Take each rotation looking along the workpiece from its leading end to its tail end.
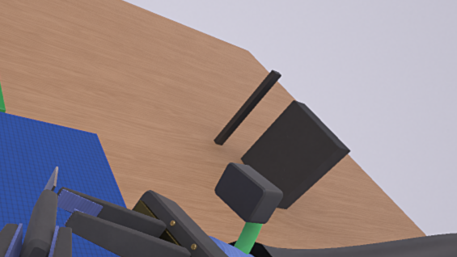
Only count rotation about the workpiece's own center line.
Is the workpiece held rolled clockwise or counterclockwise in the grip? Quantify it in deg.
counterclockwise, 25 deg
